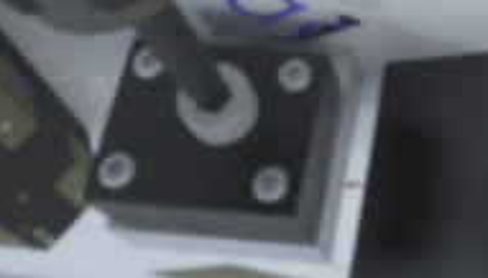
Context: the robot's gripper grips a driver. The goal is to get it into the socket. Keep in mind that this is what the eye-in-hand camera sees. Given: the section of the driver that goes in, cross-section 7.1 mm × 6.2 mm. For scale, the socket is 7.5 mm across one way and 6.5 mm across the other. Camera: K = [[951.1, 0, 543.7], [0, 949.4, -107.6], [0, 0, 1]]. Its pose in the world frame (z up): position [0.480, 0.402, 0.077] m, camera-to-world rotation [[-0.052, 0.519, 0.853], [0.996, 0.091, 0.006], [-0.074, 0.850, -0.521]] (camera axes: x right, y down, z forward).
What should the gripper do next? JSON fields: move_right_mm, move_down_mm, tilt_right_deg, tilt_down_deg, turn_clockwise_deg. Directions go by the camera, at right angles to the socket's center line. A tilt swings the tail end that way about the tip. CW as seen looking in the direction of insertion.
{"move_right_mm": 0.0, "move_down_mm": 0.0, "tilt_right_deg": 0, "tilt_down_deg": 0, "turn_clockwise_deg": 0}
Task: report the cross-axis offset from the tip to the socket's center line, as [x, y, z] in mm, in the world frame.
[0.0, 0.0, 0.0]
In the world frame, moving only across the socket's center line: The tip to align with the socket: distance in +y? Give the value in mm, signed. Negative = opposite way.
0.0
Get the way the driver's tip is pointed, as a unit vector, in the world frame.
[1.00, 0.00, 0.00]
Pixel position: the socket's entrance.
[212, 95]
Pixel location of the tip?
[205, 85]
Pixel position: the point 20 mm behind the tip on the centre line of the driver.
[174, 42]
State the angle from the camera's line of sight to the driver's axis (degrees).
25
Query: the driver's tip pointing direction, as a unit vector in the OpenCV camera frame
[-0.05, 0.52, 0.85]
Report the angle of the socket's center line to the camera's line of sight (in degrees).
25
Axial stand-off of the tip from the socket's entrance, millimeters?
5.4 mm
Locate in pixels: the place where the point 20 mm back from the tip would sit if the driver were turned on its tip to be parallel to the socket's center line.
[174, 42]
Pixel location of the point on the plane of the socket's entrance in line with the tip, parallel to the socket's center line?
[213, 95]
